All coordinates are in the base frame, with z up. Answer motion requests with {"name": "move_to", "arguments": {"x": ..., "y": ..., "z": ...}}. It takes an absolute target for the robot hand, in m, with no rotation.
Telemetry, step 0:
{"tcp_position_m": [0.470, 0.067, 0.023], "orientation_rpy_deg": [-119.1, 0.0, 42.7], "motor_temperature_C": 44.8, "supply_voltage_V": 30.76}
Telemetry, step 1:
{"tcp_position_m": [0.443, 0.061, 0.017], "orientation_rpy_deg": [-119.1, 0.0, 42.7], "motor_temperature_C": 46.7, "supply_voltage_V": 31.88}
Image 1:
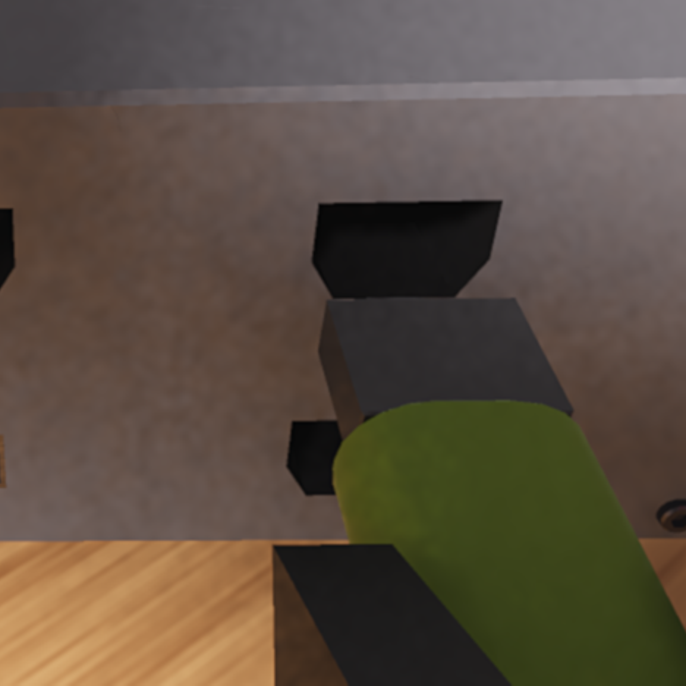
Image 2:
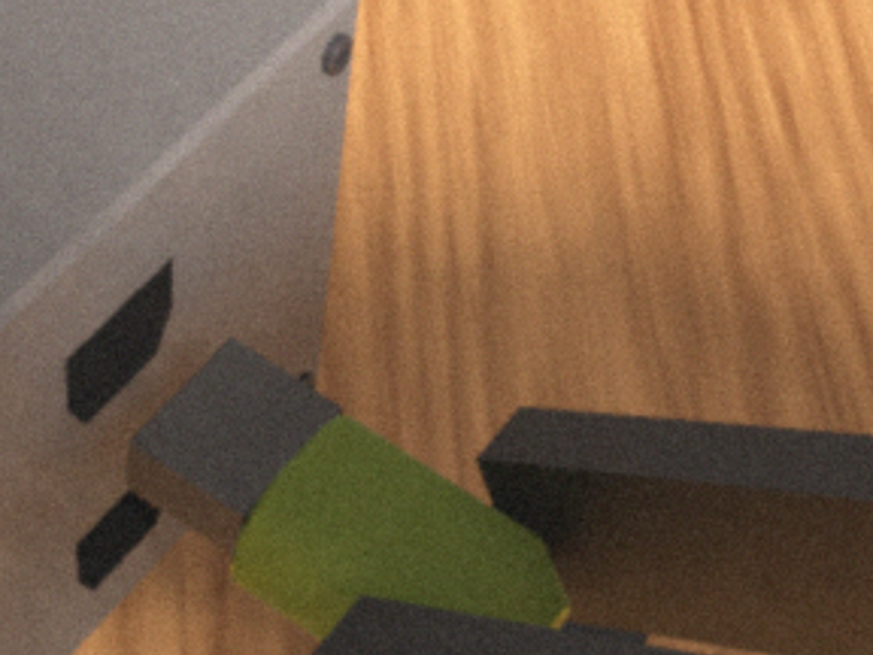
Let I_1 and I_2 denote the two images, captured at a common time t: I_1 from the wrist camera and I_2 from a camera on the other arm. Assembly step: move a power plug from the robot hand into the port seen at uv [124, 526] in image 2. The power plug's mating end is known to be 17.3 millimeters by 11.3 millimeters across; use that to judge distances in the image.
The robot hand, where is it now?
[0.443, 0.061, 0.017]

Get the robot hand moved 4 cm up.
{"name": "move_to", "arguments": {"x": 0.443, "y": 0.061, "z": 0.057}}

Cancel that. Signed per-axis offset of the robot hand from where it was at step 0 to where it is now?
[-0.027, -0.006, -0.006]
